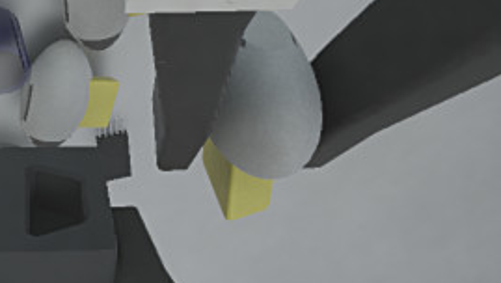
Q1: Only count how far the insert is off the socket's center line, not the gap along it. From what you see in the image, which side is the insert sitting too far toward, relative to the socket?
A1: The right

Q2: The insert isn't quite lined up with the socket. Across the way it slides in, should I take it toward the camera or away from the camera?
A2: toward
